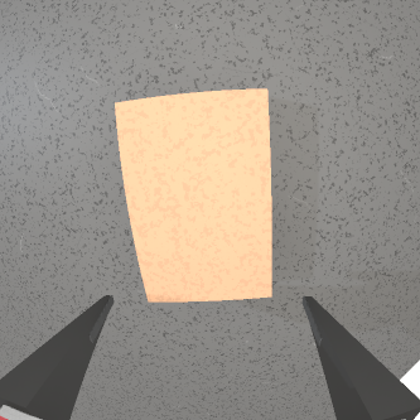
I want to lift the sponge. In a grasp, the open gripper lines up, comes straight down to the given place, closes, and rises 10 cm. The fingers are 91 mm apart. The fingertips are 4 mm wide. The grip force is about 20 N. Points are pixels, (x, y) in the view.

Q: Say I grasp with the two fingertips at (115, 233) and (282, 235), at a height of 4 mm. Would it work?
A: Yes
